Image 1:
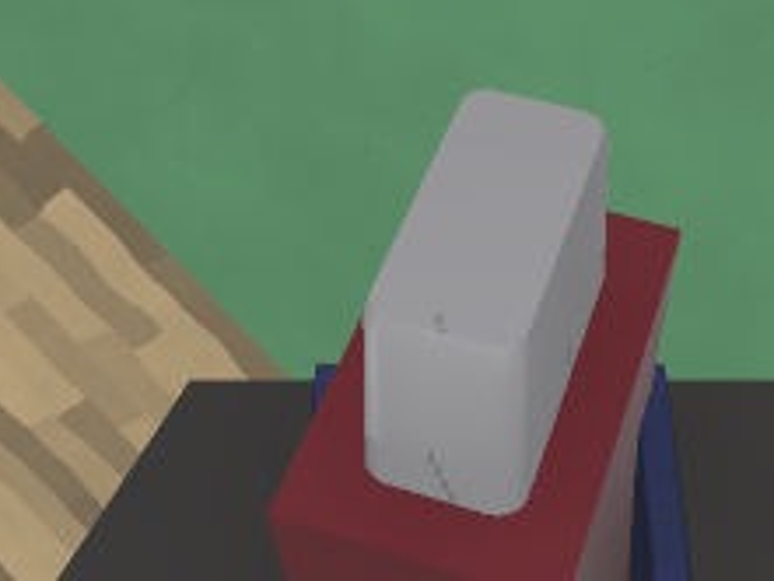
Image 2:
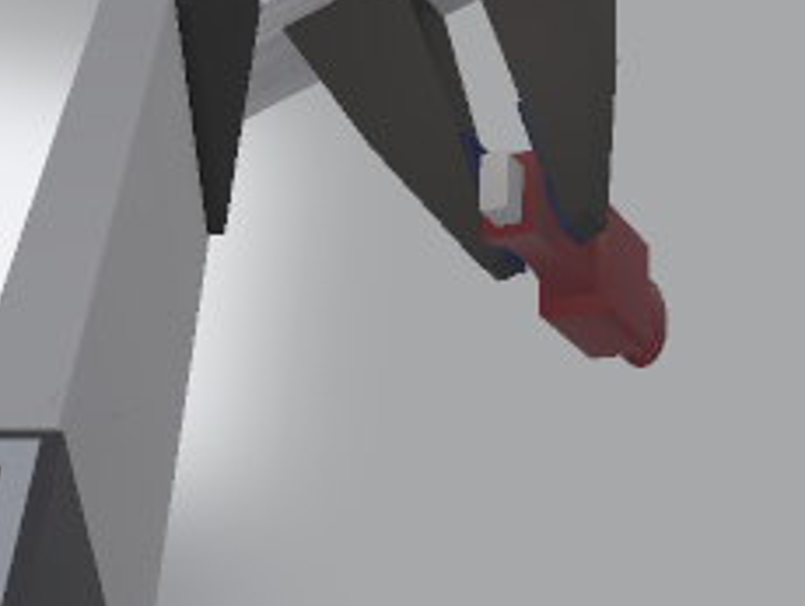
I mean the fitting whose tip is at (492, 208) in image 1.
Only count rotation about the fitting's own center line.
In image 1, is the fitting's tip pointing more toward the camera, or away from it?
toward

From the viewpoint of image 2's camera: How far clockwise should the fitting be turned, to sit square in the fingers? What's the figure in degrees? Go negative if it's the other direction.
-19
